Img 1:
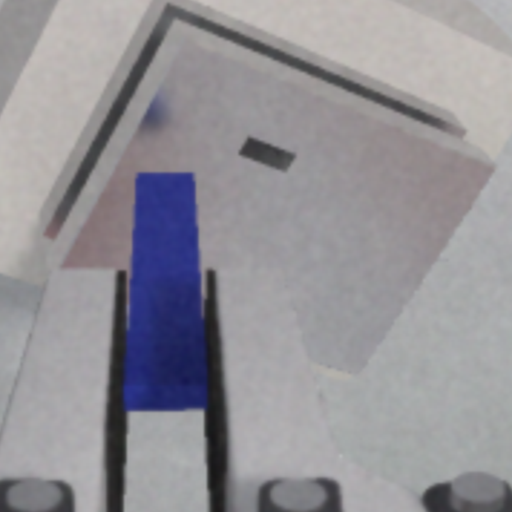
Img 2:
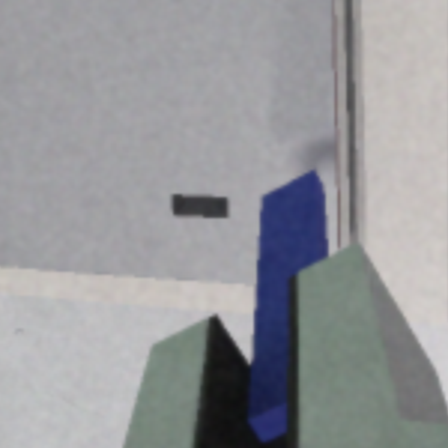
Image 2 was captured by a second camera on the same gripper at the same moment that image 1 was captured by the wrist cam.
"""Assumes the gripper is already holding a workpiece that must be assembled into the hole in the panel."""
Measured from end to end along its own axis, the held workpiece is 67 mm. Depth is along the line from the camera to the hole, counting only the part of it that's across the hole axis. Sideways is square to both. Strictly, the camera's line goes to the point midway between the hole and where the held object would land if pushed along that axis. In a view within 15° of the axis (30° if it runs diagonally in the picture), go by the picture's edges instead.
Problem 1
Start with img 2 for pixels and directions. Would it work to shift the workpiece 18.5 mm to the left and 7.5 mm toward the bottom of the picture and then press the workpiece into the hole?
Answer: No. Swing the workpiece's rear end 13° to the left and 3° toward the top of the picture, pivoting on its tip. Turn it 27° clockwise, as seen from its rear end. Then make that move, and push it straight in.
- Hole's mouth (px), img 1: (267, 154)
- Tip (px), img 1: (165, 182)
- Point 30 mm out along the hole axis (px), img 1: (316, 248)
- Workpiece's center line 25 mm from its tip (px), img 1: (165, 246)
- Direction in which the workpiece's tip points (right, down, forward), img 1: [0.00, -0.27, 0.96]
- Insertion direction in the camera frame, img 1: [-0.18, -0.41, 0.90]
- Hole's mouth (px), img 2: (199, 206)
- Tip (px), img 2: (292, 191)
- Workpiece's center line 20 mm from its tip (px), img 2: (292, 242)
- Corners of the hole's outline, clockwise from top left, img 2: (171, 194), (227, 197), (228, 218), (172, 215)
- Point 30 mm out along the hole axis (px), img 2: (139, 270)
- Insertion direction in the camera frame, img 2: [0.24, -0.21, 0.95]
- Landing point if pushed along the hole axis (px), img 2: (307, 171)
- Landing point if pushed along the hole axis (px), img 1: (154, 151)
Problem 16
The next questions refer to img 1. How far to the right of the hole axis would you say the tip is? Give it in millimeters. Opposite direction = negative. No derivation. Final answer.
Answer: -17.4
